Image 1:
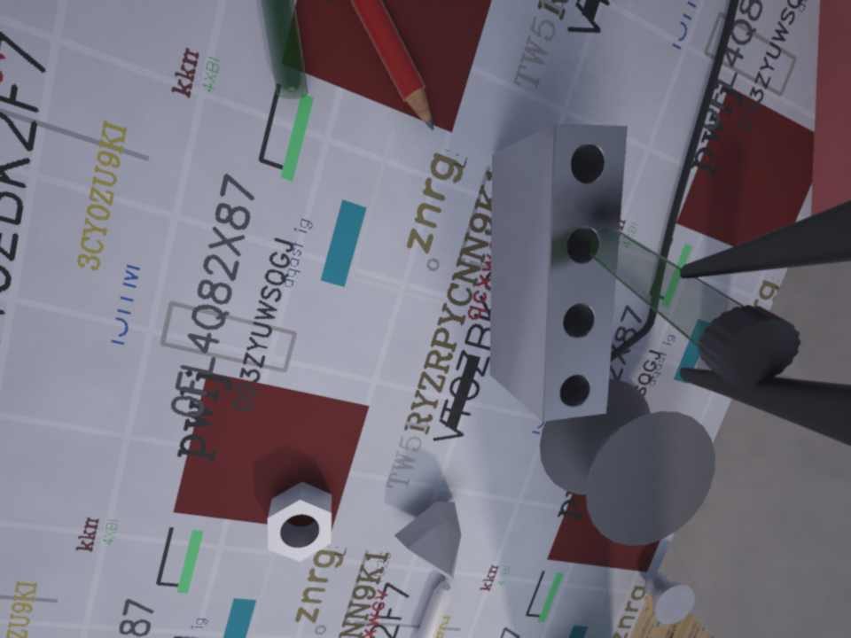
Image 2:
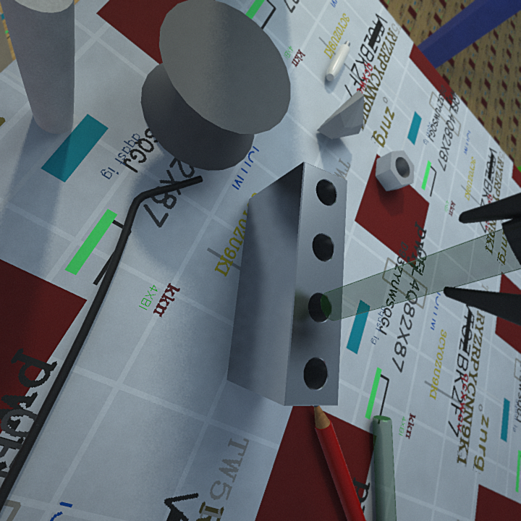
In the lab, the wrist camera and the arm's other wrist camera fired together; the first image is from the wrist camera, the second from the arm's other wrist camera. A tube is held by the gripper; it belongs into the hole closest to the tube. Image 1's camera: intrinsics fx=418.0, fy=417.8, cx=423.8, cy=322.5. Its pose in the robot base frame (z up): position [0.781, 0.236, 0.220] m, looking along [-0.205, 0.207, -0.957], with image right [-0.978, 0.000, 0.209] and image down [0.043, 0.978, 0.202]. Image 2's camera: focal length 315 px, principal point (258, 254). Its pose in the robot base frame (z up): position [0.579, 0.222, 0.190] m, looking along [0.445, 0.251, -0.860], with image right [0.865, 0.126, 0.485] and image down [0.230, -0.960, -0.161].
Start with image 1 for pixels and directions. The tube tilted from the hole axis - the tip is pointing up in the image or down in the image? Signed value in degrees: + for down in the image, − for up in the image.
-16
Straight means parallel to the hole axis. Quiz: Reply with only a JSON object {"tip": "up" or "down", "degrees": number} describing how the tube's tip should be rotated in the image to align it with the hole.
{"tip": "down", "degrees": 16}
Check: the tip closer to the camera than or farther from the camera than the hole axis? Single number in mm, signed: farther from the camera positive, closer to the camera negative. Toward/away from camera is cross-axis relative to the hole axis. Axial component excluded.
3.1
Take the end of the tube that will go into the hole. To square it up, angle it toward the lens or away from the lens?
Toward the lens
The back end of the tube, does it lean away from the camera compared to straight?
No
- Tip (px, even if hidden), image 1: (606, 245)
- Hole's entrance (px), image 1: (583, 245)
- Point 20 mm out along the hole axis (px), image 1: (615, 246)
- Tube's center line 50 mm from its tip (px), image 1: (679, 297)
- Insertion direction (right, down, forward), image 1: [-0.21, -0.20, 0.96]
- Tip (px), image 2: (329, 306)
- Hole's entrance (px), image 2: (320, 307)
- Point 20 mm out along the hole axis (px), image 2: (349, 306)
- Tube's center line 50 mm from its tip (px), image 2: (438, 271)
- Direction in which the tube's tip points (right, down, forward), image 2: [-0.65, 0.37, 0.67]
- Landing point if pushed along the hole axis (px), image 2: (315, 307)
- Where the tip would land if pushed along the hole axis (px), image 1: (590, 244)
